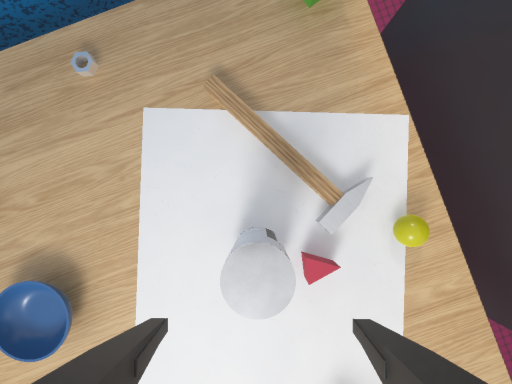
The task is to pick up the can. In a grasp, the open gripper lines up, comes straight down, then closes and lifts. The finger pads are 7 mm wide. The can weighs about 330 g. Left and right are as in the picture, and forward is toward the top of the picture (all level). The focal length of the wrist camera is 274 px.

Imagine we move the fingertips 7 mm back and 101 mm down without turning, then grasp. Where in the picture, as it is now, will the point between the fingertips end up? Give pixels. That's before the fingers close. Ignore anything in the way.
(259, 276)

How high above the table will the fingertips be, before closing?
126 mm

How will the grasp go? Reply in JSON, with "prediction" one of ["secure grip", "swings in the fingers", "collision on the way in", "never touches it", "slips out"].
{"prediction": "never touches it"}
